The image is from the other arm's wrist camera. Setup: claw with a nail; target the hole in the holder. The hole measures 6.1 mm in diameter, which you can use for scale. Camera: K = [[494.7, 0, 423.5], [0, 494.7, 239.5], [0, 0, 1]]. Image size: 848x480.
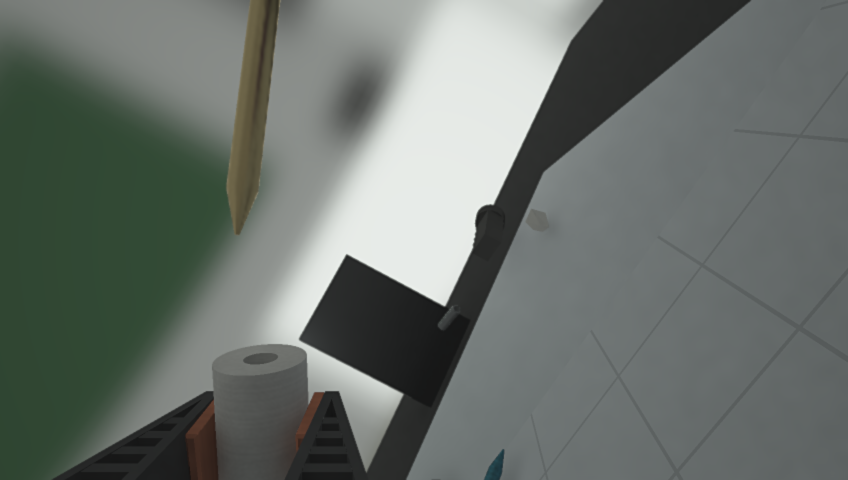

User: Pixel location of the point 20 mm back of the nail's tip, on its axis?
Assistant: (250, 127)

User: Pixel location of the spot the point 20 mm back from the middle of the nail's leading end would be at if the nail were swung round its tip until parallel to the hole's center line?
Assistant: (231, 118)

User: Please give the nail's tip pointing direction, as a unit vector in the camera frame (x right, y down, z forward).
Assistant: [-0.05, 0.98, -0.18]

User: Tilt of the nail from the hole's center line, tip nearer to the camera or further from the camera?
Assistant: nearer

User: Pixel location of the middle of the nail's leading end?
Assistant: (237, 234)

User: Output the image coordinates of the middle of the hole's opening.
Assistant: (260, 358)

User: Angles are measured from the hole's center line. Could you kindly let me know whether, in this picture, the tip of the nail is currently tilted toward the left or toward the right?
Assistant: The tip is tilted toward the left.

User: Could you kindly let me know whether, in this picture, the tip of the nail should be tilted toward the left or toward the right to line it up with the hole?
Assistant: The tip should be tilted toward the right.

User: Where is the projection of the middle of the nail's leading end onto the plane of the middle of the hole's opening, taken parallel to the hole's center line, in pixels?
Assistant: (243, 359)
